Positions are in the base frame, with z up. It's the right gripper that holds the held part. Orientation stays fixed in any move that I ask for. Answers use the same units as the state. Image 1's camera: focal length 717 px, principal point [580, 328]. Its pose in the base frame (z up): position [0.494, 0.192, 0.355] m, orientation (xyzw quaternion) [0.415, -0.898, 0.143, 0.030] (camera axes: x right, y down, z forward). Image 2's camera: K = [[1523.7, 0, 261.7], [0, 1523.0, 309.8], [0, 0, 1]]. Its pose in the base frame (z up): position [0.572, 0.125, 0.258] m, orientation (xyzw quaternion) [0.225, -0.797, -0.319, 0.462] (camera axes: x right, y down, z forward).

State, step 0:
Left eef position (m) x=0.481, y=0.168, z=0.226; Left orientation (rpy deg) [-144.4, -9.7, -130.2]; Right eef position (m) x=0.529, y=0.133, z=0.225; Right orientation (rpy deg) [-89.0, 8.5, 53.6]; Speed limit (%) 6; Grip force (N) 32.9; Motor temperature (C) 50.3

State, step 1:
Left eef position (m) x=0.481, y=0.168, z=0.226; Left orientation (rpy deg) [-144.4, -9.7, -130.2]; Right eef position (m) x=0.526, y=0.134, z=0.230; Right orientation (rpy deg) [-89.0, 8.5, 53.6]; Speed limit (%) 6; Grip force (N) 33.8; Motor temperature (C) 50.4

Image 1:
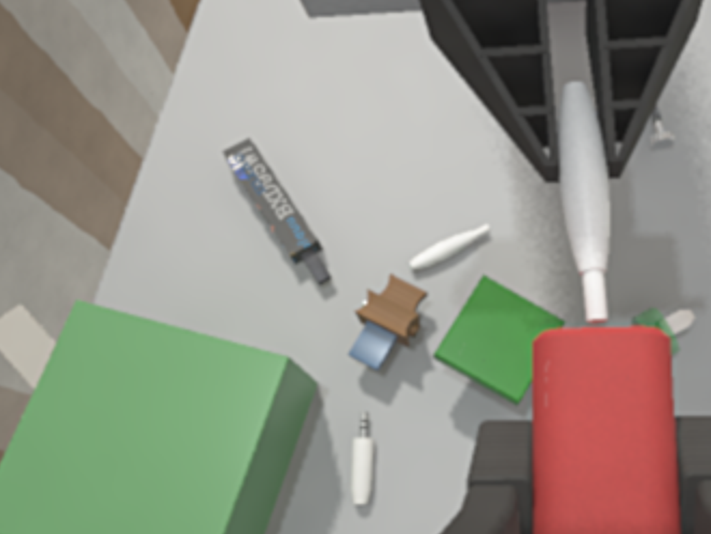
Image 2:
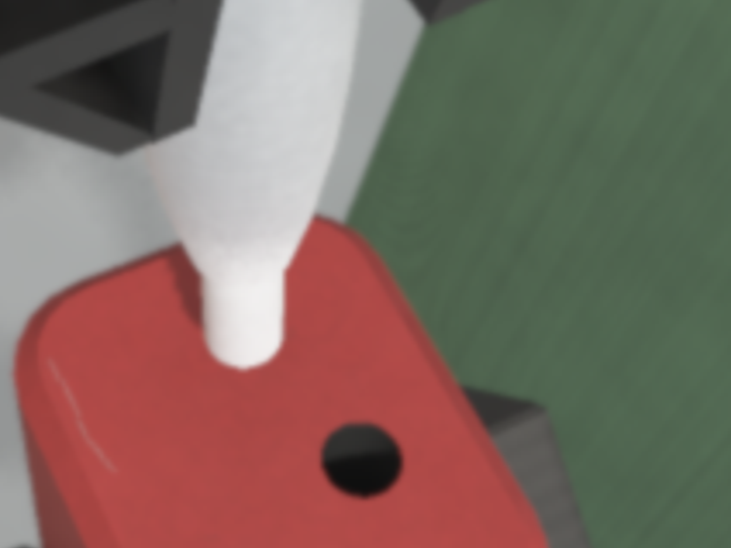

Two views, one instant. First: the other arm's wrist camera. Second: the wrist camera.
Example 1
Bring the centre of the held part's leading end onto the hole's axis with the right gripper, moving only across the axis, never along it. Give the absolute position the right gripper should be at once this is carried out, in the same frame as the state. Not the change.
x=0.524, y=0.132, z=0.238
